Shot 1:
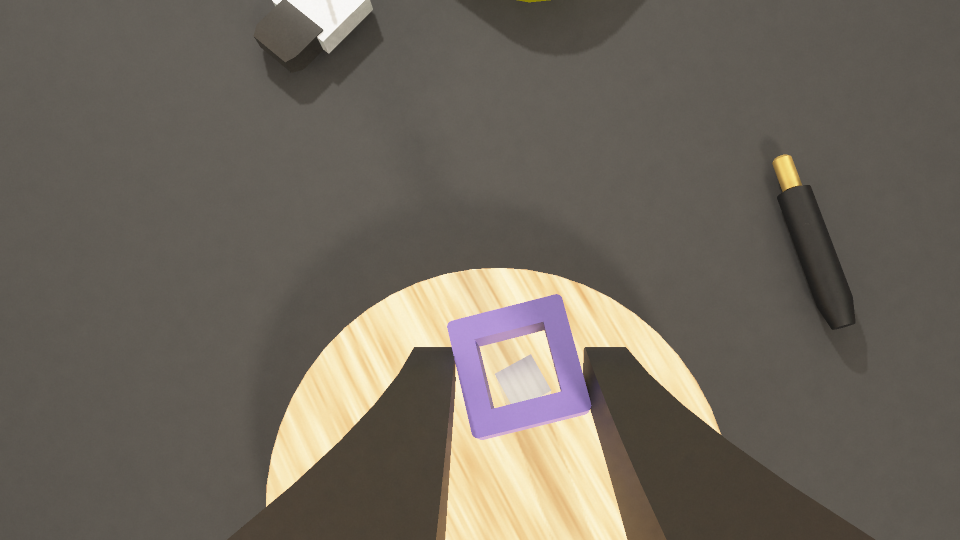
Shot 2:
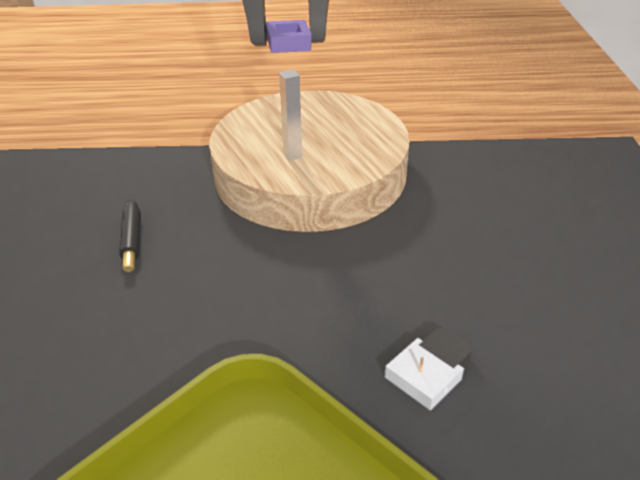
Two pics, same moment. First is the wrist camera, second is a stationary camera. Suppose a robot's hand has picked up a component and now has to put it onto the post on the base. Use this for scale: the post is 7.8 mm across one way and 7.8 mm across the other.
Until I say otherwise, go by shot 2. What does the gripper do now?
Roll the component 15 deg anticlockwise, as seen from its upper end. Then guide it straight on.
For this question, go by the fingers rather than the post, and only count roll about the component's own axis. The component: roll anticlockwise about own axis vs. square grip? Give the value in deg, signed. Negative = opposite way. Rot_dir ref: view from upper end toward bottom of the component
13
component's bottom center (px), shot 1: (520, 371)
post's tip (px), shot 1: (522, 382)
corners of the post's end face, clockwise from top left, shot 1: (494, 373), (530, 353), (551, 390), (514, 410)
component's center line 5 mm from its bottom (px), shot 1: (518, 367)
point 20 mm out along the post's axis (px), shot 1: (520, 366)
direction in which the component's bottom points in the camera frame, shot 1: [0.10, 0.25, 0.96]
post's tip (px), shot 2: (289, 73)
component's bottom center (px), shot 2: (288, 44)
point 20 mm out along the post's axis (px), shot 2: (287, 34)
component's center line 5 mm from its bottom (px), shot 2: (288, 34)
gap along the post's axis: 15.3 mm
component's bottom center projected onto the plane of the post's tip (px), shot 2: (289, 73)
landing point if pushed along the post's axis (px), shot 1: (521, 382)
